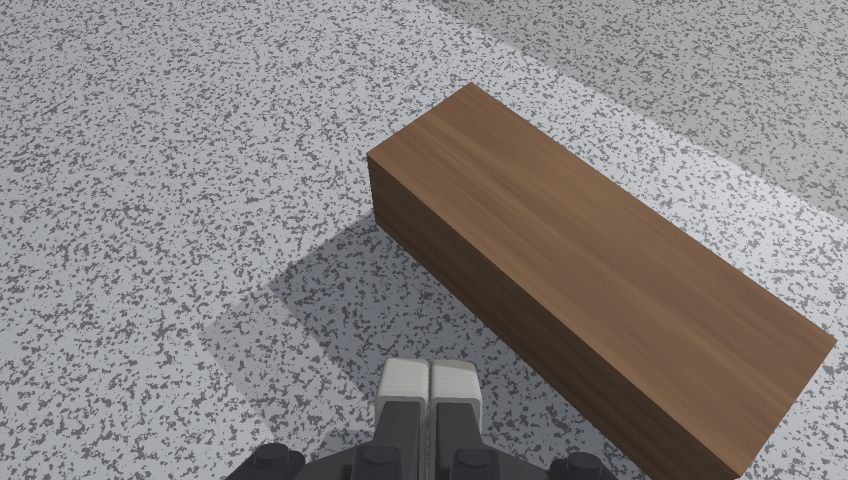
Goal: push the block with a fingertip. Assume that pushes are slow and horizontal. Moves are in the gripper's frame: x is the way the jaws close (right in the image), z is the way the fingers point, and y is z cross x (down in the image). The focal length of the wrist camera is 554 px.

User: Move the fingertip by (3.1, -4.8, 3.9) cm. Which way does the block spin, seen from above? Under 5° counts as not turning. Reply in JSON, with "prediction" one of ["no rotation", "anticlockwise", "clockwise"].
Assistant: {"prediction": "clockwise"}

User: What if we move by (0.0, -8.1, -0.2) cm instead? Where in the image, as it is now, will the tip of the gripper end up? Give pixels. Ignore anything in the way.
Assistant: (437, 19)
